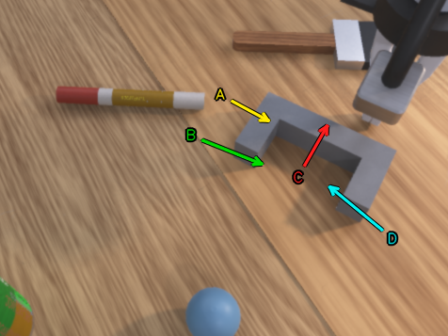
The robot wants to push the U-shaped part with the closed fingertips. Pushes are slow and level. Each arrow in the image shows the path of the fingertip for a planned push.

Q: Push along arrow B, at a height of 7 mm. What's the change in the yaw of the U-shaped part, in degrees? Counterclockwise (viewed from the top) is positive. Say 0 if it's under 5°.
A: 12
